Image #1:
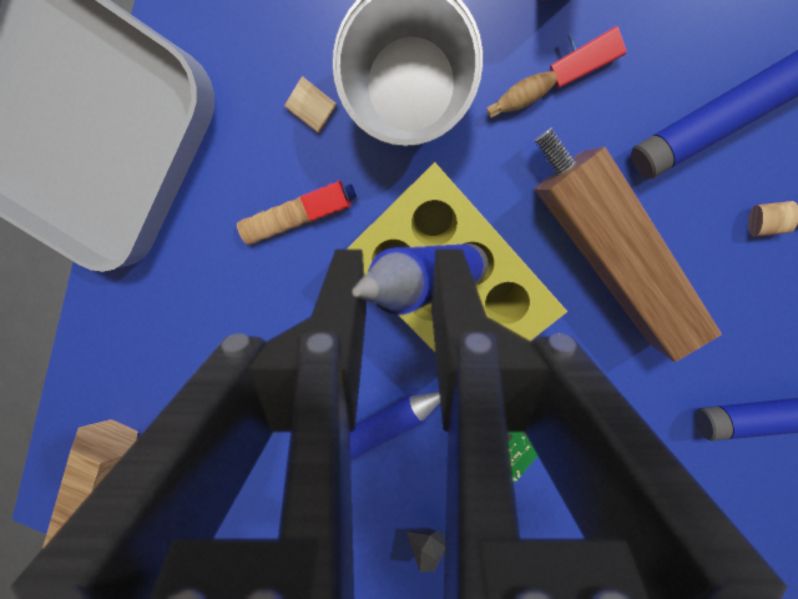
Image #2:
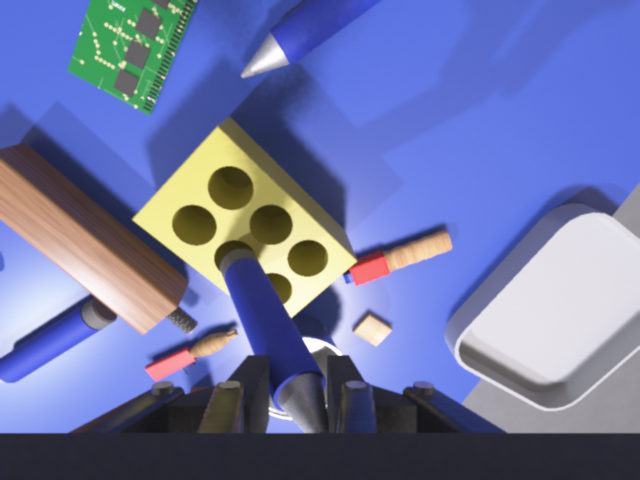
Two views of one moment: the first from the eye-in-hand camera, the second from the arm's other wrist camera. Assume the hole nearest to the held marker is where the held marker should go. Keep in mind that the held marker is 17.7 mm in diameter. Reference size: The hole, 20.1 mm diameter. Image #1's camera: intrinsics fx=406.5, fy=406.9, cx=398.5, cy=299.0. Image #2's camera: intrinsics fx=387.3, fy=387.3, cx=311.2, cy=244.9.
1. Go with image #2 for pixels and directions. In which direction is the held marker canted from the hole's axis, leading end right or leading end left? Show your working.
Leading end at (238, 264)
50 mm back along its center line: (272, 334)
If it were straight, that would be at (224, 328)
The difference has a component of 49.0 px right
At about 2.81 px/mm, that's 49.0 / 2.81 = 17.4 mm
Its rear end leans asin(17.4 / 50) = 20° that way, so its leading end points left
Answer: left

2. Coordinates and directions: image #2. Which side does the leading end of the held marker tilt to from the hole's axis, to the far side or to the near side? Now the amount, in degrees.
near side, 1°

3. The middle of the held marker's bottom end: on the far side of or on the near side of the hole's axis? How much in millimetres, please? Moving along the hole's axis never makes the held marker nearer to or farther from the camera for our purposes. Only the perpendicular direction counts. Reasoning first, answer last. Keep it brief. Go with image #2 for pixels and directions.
Image #2: leading end at (238, 264), hole at (235, 259)
Image #1: leading end at (468, 264), hole at (471, 264)
Let g be the gap along the axis, d the offset away from image #2's camera, and s the offset to the right in image #2
s ≈ 2.0 mm
In image #2 it looks 1.8 mm out along the axis: 0.45 g + 0.89 d - 0.01 s = 1.8
In image #1 it looks -0.7 mm out along the axis: 0.21 g - 0.69 d - 0.7 s = -0.7
Solving: g = 3.8 mm, d = 0.1 mm
Answer: far side, 0.1 mm
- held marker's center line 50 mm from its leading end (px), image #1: (430, 273)
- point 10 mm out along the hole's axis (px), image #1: (473, 268)
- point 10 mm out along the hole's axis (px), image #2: (232, 269)
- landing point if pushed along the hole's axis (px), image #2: (239, 260)
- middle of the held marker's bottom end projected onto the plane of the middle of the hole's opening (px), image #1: (467, 262)

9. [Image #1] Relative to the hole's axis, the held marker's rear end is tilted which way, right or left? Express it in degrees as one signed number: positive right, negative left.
-19

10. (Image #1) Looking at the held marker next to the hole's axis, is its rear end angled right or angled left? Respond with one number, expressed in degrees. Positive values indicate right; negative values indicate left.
-19
